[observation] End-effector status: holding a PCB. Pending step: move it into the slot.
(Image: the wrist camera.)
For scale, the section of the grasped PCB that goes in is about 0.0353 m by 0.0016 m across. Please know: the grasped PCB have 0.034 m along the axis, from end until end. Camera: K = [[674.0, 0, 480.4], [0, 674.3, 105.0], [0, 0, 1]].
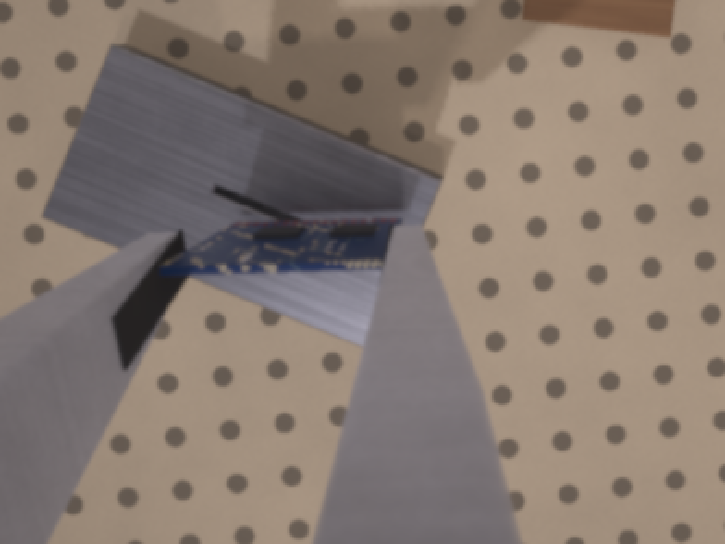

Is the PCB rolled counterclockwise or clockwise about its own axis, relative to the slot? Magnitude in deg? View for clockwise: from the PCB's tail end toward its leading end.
24° counterclockwise
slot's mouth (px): (292, 221)
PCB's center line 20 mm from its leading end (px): (294, 246)
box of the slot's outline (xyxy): [211, 185, 371, 257]
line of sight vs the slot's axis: 18°
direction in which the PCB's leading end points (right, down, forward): [-0.02, -0.03, 1.00]
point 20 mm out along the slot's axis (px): (263, 243)
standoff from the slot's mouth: 2.7 mm
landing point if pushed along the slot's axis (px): (321, 221)
